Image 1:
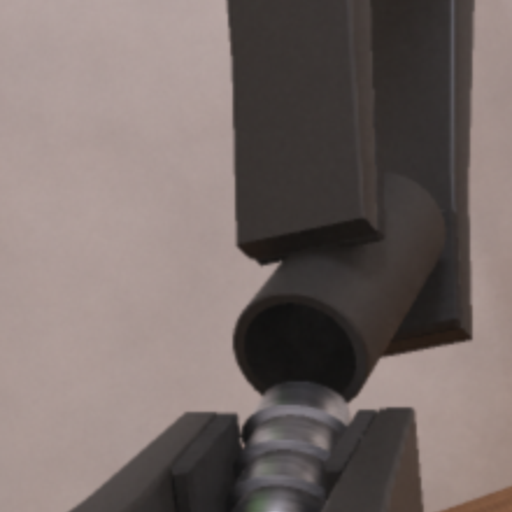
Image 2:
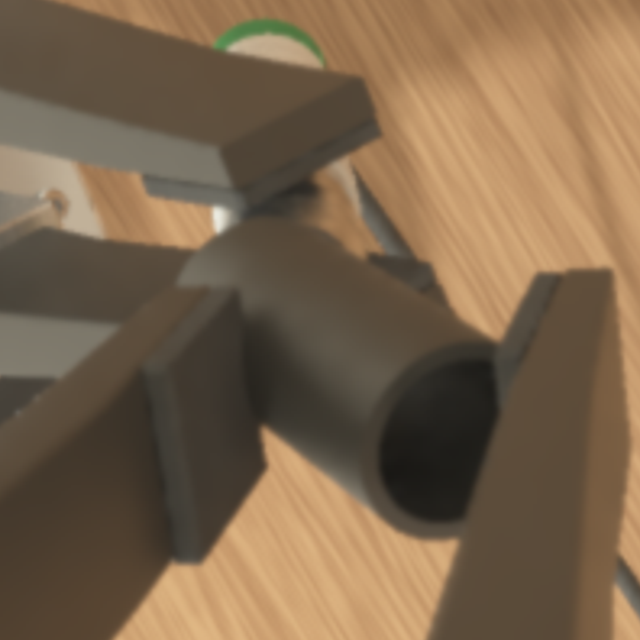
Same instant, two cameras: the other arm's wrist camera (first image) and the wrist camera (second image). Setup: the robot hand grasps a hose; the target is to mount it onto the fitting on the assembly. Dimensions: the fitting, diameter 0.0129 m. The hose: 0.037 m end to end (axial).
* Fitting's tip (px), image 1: [305, 409]
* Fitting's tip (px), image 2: [297, 277]
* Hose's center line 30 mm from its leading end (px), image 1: [373, 248]
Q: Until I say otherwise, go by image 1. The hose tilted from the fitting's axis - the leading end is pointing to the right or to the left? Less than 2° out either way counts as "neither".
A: Left
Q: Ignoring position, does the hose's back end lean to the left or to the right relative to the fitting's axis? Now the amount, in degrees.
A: Right, 12°
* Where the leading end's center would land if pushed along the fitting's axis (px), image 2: [257, 283]
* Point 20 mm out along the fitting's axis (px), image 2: [310, 356]
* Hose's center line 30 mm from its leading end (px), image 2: [416, 412]
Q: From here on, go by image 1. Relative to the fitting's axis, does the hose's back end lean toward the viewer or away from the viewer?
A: Away
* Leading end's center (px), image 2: [259, 303]
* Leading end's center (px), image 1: [299, 354]
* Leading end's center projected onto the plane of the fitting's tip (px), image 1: [292, 389]
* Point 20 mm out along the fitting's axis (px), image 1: [330, 284]
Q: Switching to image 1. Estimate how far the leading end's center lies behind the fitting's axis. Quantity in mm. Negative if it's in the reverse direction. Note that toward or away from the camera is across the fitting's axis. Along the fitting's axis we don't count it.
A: -3.1
